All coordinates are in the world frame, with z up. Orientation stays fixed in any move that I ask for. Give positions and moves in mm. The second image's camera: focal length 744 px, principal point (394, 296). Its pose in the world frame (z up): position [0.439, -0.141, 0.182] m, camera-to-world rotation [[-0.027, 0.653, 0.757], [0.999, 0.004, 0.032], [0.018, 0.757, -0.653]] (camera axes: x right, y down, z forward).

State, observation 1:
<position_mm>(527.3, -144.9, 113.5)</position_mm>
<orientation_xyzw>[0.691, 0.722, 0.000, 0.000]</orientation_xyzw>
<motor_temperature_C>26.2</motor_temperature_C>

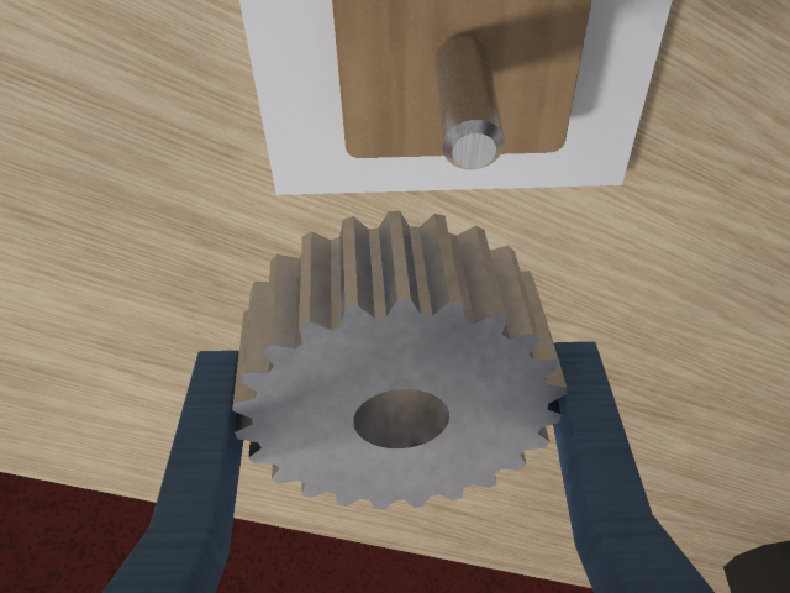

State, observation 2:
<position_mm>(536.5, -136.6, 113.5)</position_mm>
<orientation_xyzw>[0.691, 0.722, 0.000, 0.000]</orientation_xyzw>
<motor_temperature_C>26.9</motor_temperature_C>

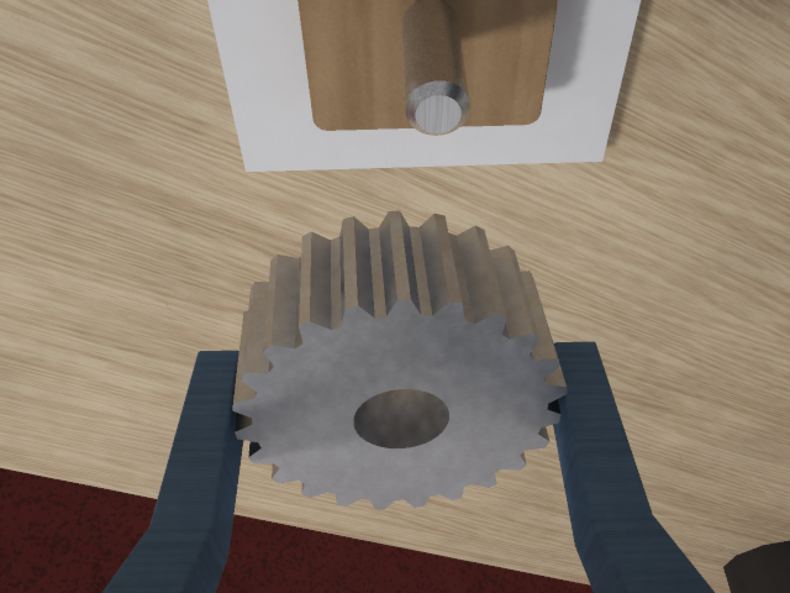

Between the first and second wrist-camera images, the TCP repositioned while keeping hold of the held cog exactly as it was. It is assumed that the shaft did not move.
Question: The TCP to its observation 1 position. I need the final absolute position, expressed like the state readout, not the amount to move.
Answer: (527.3, -144.9, 113.5)
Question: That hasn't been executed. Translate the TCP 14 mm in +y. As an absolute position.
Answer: (536.5, -122.6, 113.5)
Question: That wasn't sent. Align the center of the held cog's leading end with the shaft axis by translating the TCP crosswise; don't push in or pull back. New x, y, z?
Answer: (530.1, -126.8, 113.5)
